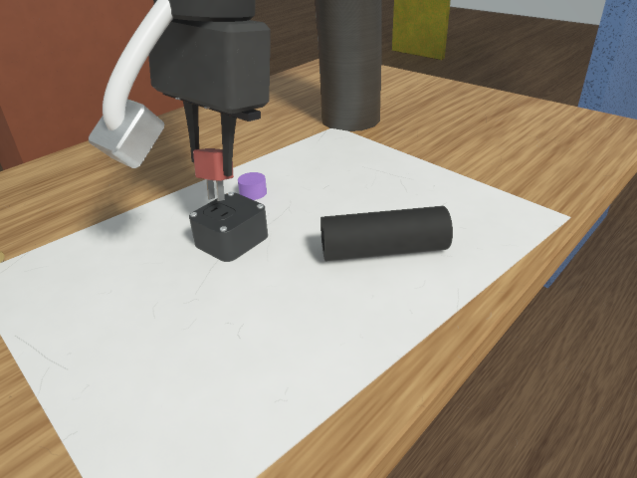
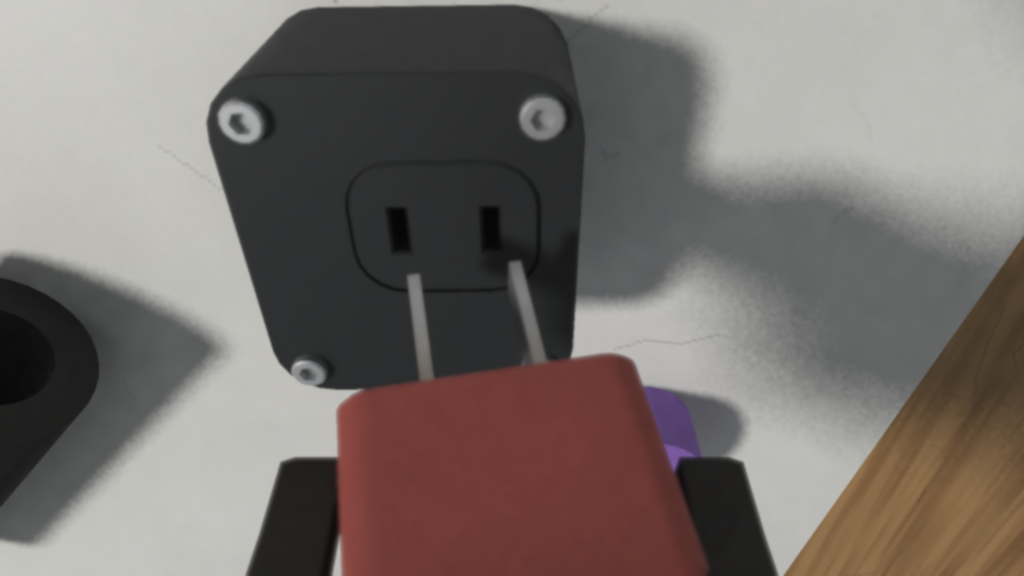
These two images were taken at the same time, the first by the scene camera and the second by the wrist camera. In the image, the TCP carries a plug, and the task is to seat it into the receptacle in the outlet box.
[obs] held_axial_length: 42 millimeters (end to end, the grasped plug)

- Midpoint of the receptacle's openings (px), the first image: (219, 211)
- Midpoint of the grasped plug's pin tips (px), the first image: (216, 199)
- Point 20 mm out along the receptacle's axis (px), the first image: (215, 191)
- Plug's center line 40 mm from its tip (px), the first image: (212, 152)
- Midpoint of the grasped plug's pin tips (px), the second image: (464, 281)
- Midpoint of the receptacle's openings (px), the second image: (445, 231)
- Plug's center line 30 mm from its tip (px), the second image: (507, 508)
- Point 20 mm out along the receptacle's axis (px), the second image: (431, 324)
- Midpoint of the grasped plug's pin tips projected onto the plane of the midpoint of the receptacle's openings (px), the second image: (468, 240)
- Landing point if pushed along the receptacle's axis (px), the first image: (218, 209)
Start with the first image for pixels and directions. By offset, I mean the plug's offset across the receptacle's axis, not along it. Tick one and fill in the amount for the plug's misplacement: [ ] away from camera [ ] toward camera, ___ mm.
Away from camera, 3 mm
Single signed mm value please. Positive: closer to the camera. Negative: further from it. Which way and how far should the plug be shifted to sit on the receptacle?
3
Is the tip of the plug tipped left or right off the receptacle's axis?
Left
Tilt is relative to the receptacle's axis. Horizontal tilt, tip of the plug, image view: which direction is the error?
Left
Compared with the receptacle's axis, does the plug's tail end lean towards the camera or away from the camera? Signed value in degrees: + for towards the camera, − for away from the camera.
-17
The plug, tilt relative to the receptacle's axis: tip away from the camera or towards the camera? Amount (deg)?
Towards, 17°
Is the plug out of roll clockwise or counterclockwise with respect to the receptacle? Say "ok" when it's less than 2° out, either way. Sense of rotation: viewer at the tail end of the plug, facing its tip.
ok
